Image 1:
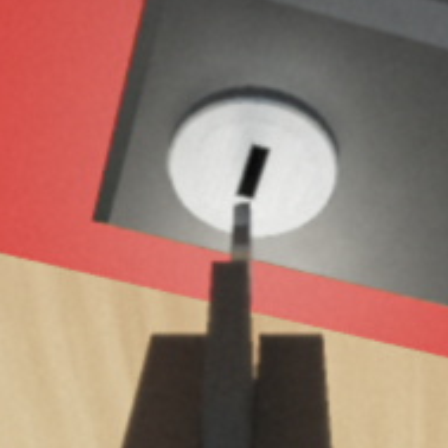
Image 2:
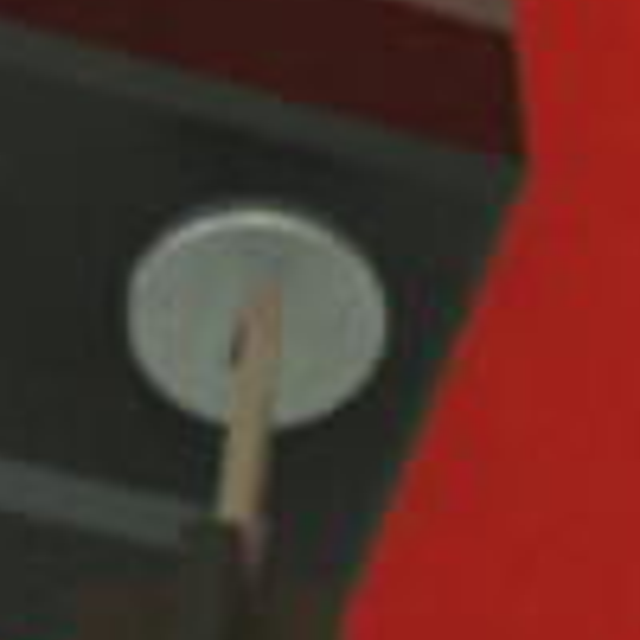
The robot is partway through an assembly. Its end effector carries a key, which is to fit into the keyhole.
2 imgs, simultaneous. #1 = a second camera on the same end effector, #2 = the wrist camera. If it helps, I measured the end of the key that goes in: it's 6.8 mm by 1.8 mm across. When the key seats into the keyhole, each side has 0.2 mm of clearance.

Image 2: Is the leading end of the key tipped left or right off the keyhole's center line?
right
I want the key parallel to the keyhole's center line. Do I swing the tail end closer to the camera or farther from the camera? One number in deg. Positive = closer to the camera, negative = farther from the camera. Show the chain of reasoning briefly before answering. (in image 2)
Leading end at (268, 294)
20 mm back along its center line: (240, 520)
If it were straight, that would be at (256, 481)
The difference has a component of 42.9 px farther from the camera
At about 12.78 px/mm, that's 42.9 / 12.78 = 3.4 mm
Its tail end leans asin(3.4 / 20) = 10° that way, so its leading end points closer to the camera
=> 10
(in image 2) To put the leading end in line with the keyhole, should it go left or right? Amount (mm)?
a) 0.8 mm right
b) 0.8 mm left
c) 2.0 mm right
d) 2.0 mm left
b
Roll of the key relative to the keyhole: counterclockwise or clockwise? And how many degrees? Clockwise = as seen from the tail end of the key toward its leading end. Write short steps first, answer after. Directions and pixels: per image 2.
Across its leading end, its midline runs from (255, 294) to (282, 295)
Matched to the keyhole, that would run from (255, 291) to (282, 298)
So it's rolled about 18° counterclockwise
=> 18° counterclockwise
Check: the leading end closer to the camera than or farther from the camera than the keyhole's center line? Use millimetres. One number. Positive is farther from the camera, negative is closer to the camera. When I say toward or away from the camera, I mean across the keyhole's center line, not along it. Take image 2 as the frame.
-3.9
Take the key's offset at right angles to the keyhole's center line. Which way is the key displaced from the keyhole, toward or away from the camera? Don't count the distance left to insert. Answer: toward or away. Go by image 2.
toward
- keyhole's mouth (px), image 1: (252, 172)
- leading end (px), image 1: (243, 210)
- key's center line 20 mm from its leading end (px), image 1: (239, 314)
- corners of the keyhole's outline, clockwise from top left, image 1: (251, 142), (272, 147), (254, 200), (234, 195)
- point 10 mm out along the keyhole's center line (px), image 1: (247, 232)
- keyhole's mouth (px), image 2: (255, 328)
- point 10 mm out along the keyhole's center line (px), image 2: (248, 415)
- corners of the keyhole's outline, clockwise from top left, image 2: (253, 283), (284, 290), (256, 372), (226, 364)
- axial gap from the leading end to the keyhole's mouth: 1.6 mm
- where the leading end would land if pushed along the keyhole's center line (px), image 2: (269, 281)
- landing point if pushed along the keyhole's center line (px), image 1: (244, 201)
